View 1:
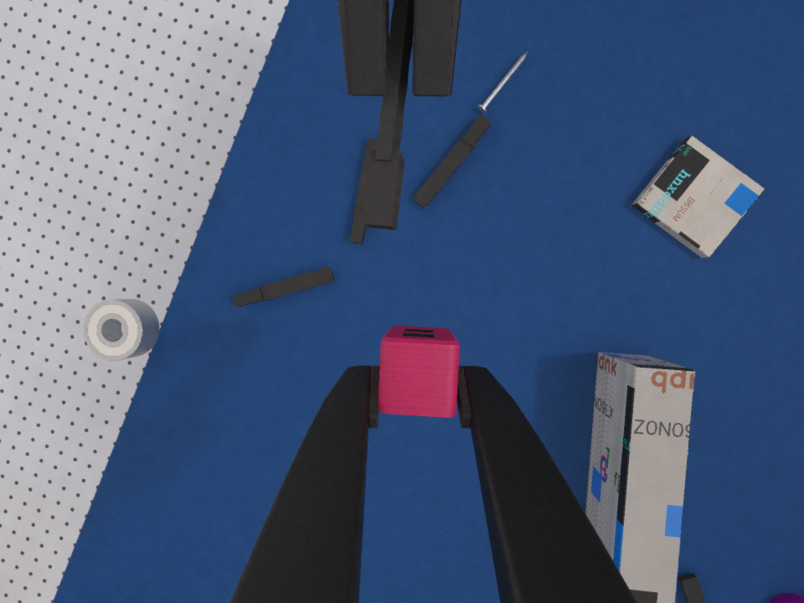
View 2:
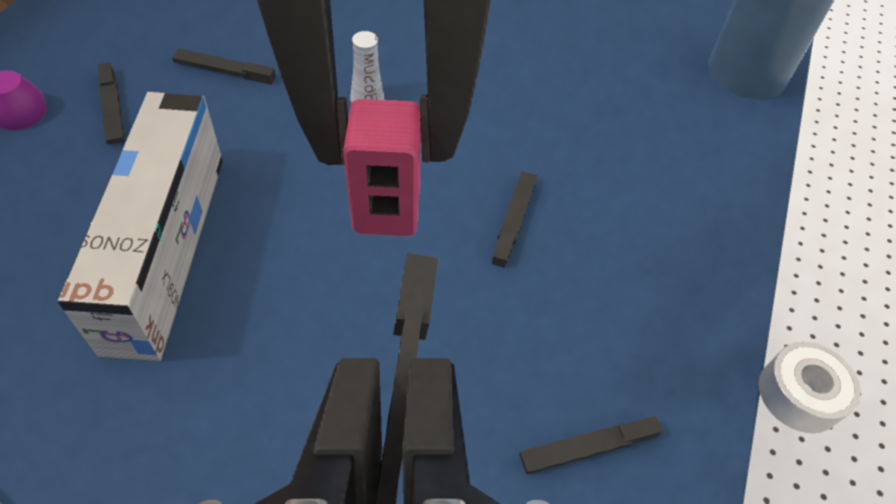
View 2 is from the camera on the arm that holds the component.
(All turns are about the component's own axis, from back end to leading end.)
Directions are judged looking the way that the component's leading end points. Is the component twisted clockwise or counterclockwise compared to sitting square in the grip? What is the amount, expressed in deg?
clockwise, 8.5°
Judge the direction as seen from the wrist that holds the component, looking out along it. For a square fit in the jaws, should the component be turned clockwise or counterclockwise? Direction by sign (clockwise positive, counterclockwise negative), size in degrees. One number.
-8.5
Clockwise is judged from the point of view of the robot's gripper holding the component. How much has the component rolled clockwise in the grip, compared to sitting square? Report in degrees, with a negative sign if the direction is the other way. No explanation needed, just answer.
8.5
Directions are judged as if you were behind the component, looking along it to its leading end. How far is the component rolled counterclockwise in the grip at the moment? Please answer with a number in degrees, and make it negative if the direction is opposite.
-8.5
